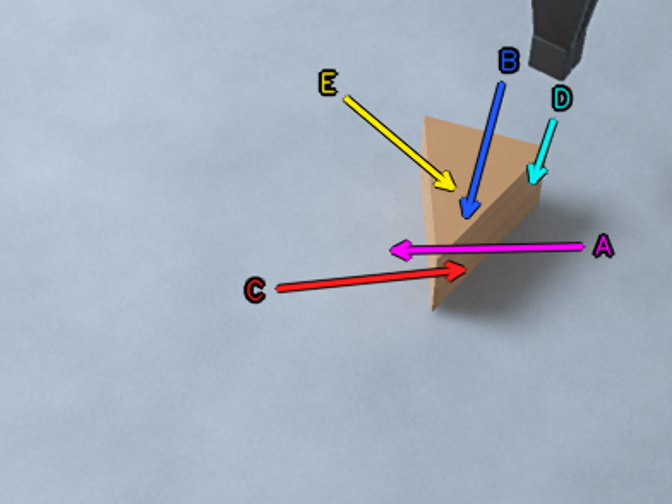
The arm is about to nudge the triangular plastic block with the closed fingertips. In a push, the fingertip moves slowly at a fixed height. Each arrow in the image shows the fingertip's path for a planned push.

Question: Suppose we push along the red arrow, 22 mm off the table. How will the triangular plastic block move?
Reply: It slides, and turns counterclockwise by about 20° (seen from above).
